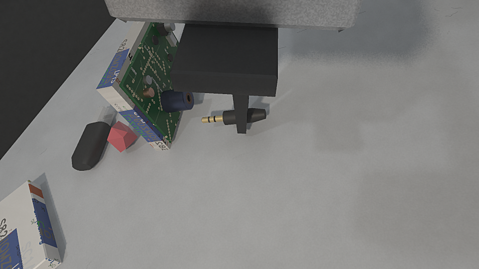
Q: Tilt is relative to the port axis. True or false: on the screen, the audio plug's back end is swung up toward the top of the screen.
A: False

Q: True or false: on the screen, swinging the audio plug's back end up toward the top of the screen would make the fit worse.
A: False

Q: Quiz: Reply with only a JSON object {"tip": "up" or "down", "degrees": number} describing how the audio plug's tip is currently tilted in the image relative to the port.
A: {"tip": "up", "degrees": 2}

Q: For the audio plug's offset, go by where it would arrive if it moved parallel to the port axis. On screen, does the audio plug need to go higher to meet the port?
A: Yes

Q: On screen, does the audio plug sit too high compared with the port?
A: No

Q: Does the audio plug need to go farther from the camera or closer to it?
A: Farther from the camera, by 2.8 mm.

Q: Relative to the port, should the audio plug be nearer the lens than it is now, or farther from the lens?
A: Farther

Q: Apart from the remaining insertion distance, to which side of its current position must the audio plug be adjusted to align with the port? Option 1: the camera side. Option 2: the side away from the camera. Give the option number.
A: 2
